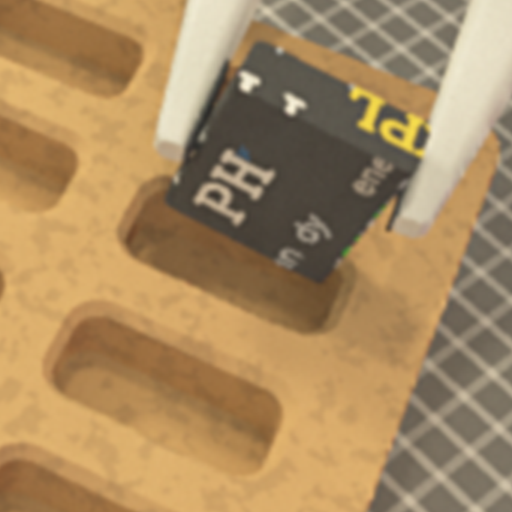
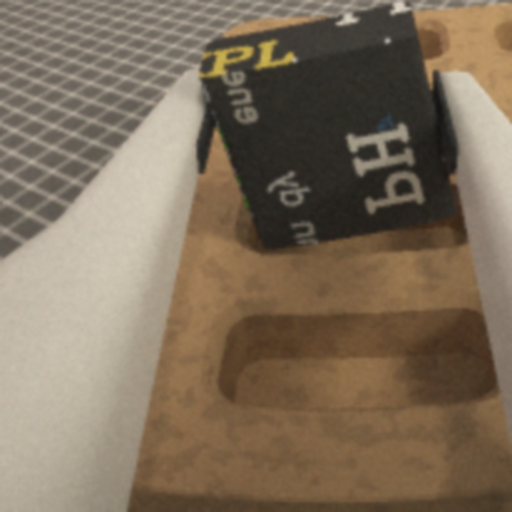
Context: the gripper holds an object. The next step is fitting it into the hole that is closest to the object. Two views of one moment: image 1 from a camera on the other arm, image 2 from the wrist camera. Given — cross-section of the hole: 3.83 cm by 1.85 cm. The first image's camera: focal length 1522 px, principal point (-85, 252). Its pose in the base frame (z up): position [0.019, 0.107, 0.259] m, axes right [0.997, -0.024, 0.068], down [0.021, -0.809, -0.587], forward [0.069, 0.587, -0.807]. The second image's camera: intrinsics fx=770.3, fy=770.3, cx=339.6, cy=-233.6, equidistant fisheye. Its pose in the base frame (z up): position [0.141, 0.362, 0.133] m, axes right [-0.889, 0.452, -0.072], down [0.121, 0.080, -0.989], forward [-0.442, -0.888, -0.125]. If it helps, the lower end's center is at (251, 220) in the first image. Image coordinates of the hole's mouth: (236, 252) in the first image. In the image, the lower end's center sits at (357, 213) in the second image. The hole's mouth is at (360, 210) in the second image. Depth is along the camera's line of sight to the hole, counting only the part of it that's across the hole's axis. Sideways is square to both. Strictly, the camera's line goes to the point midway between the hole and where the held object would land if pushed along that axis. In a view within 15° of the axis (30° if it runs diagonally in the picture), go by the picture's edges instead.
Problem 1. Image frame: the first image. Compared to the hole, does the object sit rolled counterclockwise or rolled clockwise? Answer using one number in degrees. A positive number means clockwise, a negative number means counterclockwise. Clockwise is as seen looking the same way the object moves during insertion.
-3

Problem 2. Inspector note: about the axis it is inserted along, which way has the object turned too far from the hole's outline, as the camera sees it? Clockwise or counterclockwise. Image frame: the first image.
counterclockwise

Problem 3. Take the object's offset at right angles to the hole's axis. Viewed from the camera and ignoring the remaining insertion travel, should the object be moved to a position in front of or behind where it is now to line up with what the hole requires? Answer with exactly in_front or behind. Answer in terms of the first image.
in_front

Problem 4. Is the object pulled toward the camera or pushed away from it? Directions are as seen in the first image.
pushed

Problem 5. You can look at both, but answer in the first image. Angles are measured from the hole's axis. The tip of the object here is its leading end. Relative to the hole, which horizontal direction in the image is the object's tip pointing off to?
Left

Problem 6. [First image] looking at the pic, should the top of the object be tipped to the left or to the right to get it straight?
left

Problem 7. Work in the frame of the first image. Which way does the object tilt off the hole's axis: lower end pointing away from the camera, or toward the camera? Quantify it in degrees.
0 degrees
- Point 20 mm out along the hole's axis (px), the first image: (264, 183)
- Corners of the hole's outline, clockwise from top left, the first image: (157, 175), (353, 260), (321, 335), (118, 245)
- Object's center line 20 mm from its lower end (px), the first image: (297, 156)
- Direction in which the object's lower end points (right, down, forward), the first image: [-0.21, 0.52, 0.83]
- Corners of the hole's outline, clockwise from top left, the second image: (256, 181), (466, 172), (478, 237), (242, 246)
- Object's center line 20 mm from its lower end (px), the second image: (329, 118)
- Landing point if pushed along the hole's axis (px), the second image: (359, 229)
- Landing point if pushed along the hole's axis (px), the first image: (246, 233)
